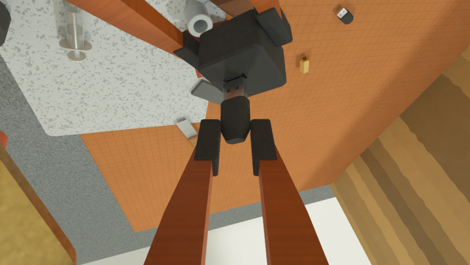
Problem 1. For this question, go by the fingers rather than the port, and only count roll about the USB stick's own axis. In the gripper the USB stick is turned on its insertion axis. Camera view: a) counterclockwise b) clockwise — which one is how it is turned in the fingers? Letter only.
a
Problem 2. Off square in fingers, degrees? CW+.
-30.9°
